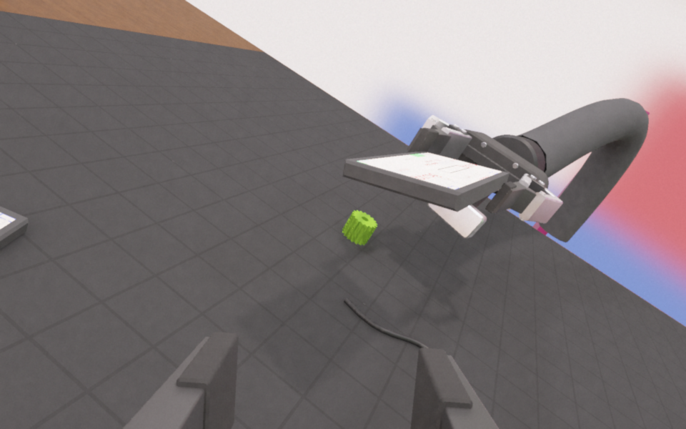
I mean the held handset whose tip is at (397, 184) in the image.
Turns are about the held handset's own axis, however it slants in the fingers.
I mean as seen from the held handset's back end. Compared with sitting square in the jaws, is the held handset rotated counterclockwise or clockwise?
clockwise
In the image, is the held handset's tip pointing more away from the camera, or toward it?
toward
